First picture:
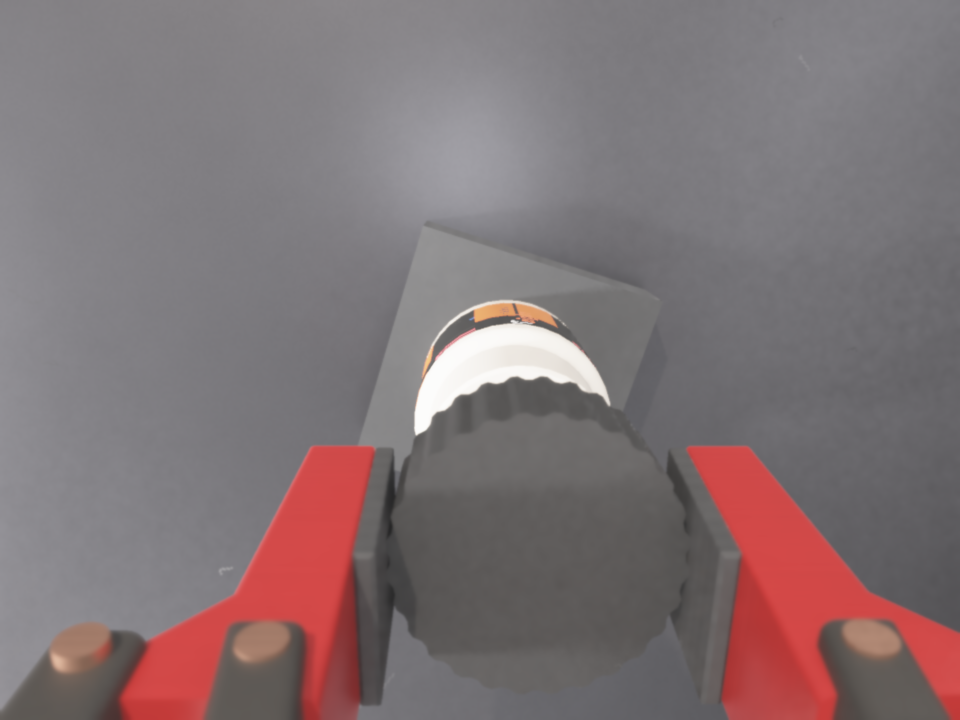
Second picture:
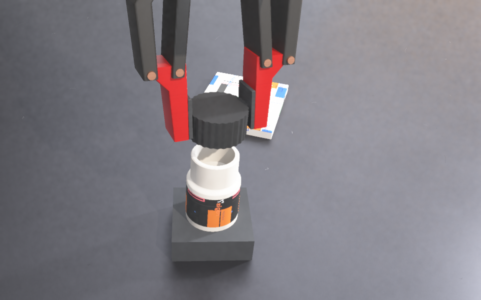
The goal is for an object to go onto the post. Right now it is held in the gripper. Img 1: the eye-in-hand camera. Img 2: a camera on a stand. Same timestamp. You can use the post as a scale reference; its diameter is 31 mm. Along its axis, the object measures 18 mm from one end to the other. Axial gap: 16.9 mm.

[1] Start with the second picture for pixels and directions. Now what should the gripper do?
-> It's lined up and straight, so guide it straight on.
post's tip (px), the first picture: [520, 460]
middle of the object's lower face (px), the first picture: [527, 501]
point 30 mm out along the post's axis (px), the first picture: [535, 542]
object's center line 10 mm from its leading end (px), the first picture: [533, 531]
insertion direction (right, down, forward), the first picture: [-0.02, -0.23, 0.97]
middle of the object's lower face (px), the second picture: [216, 131]
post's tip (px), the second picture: [215, 153]
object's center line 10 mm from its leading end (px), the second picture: [217, 118]
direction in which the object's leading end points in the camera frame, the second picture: [-0.08, 0.80, 0.59]
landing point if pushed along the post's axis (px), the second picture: [215, 153]
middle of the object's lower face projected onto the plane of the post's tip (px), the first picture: [520, 461]
